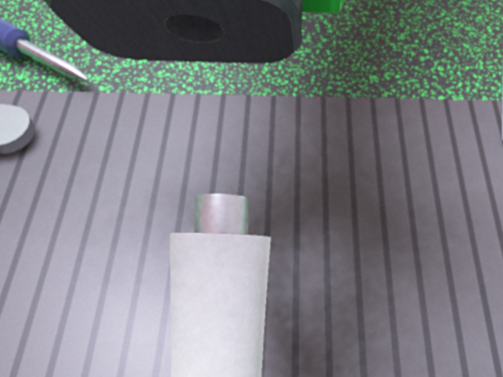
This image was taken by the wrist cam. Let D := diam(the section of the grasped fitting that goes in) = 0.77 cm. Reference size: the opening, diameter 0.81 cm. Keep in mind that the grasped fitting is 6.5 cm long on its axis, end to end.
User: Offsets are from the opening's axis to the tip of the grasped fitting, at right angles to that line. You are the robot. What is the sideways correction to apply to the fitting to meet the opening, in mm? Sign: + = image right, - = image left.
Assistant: -4.7 mm
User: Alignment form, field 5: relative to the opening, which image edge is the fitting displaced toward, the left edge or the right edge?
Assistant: Right edge
